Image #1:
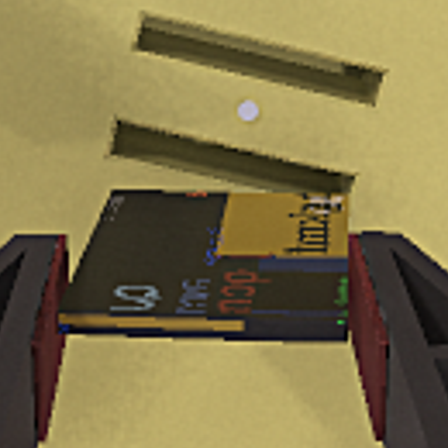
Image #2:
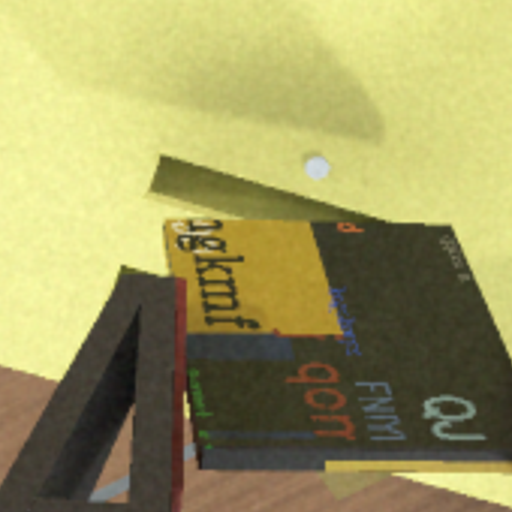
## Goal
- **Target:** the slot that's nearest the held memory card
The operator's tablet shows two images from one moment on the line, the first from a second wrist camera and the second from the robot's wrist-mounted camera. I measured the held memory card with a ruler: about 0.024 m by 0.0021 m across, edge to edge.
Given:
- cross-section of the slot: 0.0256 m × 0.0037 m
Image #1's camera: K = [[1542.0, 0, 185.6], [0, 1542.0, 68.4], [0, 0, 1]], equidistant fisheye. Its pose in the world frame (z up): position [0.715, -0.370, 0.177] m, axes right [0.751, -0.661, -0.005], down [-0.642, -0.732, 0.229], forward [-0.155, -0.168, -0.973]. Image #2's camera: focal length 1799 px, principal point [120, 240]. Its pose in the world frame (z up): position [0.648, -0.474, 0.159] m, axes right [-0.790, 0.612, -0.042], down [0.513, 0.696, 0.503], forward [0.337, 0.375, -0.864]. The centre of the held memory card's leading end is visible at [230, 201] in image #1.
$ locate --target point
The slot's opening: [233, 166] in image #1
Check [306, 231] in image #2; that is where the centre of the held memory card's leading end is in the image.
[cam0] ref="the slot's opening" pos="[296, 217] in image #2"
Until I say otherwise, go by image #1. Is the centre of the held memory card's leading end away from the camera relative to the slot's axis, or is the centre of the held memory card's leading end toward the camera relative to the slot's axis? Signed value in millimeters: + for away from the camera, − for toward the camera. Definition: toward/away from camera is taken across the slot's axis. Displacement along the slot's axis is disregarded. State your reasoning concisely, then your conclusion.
Image #1: leading end at [230, 201], slot at [233, 166]
Image #2: leading end at [306, 231], slot at [296, 217]
Let g be the gap along the axis, d the offset away from image #1's camera, and s the offset to the right in image #1
s ≈ -0.6 mm
In image #1 it looks 3.4 mm out along the axis: 0.29 g + 0.96 d + 0.01 s = 3.4
In image #2 it looks 1.2 mm out along the axis: 0.49 g - 0.87 d - 0.09 s = 1.2
Solving: g = 5.6 mm, d = 1.8 mm
So: 1.8

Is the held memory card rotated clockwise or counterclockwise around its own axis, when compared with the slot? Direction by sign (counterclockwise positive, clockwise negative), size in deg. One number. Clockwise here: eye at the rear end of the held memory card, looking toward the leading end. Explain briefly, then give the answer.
Across its leading end, its midline runs from [112, 198] to [348, 203]
Matched to the slot, that would run from [115, 171] to [344, 230]
So it's rolled about 14° counterclockwise
So: 14

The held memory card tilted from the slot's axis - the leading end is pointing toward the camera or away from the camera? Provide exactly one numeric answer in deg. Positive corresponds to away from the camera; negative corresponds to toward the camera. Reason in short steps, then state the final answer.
Leading end at [230, 201]
30 mm back along its center line: [203, 319]
If it were straight, that would be at [238, 313]
The difference has a component of 3.5 px away from the camera
At about 11.1 px/mm, that's 3.5 / 11.1 = 0.3 mm
Its rear end leans asin(0.3 / 30) = 1° that way, so its leading end points toward the camera
So: -1

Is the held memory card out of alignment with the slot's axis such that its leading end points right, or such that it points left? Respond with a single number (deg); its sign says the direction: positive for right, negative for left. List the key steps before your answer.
Leading end at [230, 201]
30 mm back along its center line: [203, 319]
If it were straight, that would be at [238, 313]
The difference has a component of 35.4 px left
At about 12.06 px/mm, that's 35.4 / 12.06 = 2.9 mm
Its rear end leans asin(2.9 / 30) = 6° that way, so its leading end points right
So: 6

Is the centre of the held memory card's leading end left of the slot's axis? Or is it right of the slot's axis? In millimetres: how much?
left, 0.6 mm
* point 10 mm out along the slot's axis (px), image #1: [235, 196]
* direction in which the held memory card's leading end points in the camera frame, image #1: [0.10, -0.25, 0.96]
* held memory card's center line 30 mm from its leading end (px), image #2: [370, 444]
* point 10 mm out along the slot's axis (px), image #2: [301, 277]
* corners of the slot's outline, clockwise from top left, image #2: [161, 157], [443, 240], [426, 275], [147, 193]
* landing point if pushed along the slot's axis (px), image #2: [303, 198]
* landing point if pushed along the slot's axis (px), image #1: [229, 184]
